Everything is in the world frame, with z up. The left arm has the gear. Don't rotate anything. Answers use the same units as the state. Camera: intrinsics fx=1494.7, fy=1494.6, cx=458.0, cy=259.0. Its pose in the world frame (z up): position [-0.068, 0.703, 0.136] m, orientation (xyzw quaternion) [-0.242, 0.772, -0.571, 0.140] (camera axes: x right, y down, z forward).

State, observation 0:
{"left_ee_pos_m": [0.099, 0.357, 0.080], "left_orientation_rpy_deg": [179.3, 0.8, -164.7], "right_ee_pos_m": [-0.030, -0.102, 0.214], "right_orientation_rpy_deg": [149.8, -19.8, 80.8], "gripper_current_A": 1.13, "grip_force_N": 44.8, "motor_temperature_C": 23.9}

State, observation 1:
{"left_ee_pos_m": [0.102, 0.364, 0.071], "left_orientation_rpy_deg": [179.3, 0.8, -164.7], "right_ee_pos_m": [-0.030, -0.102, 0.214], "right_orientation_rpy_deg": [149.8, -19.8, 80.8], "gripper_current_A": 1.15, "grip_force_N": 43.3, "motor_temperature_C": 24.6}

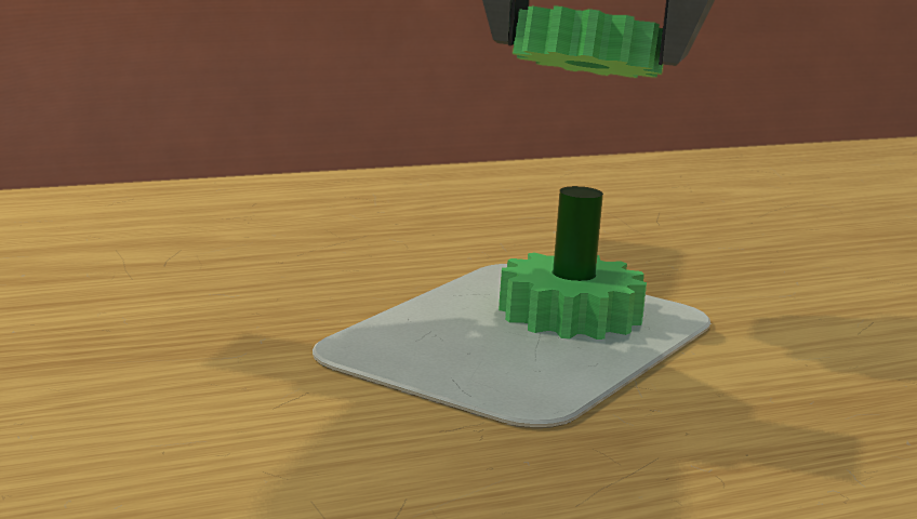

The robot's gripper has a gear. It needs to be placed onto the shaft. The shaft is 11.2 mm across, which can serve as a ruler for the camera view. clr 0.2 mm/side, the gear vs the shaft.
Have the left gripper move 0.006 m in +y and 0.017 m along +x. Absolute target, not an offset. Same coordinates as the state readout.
[0.119, 0.370, 0.071]
